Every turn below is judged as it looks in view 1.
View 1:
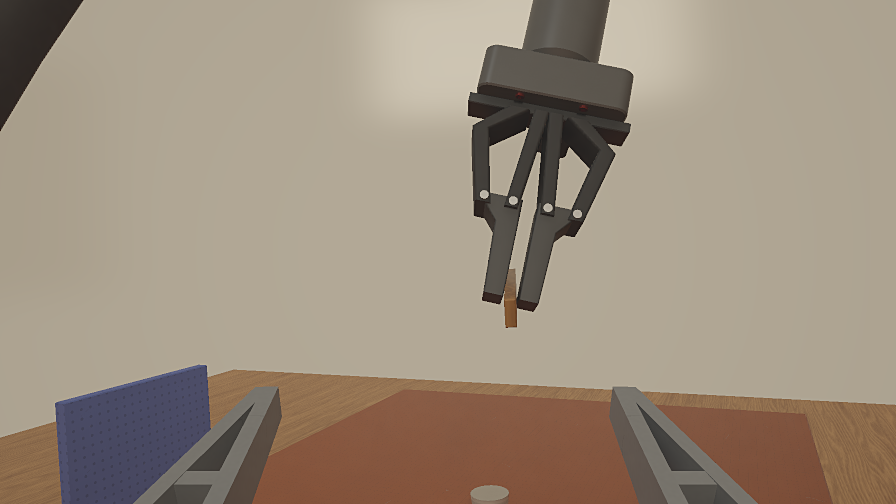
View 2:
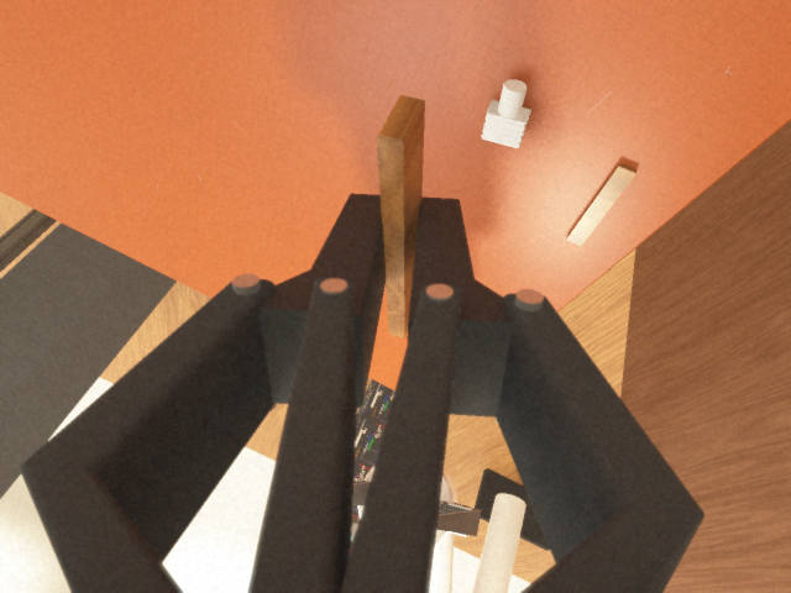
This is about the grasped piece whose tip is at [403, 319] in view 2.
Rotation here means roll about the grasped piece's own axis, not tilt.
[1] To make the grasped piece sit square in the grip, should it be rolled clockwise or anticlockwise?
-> clockwise
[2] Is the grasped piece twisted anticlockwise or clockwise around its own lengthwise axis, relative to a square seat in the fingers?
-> anticlockwise
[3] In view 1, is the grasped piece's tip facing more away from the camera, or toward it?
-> toward
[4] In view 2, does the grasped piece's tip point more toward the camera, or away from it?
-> away
